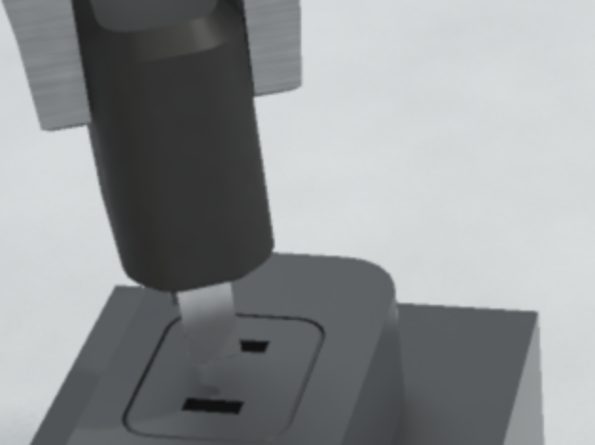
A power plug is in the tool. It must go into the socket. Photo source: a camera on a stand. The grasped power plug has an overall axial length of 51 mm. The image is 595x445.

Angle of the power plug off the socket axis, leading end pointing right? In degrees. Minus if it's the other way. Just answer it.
0.9
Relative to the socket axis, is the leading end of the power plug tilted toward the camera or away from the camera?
Away
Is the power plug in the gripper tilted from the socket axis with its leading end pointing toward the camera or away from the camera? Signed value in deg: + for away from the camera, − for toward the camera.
2.2
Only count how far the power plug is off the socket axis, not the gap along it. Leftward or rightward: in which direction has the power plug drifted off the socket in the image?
Leftward
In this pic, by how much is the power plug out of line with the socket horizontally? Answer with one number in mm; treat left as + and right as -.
+2 mm
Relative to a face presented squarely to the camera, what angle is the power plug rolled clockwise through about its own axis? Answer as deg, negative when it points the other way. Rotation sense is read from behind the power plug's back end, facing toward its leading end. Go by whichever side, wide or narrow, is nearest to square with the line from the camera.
-4.8
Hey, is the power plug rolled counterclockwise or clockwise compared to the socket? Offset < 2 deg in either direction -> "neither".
Counterclockwise
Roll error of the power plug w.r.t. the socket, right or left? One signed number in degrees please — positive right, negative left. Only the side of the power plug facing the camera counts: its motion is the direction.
26.2
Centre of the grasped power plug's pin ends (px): x=205, y=328
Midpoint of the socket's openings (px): x=226, y=375
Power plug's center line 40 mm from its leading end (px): x=159, y=58
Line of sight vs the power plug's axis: 52.2 deg
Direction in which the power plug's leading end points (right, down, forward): [-0.01, 0.79, 0.61]
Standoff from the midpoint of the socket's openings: 7 mm
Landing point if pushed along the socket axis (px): x=212, y=374
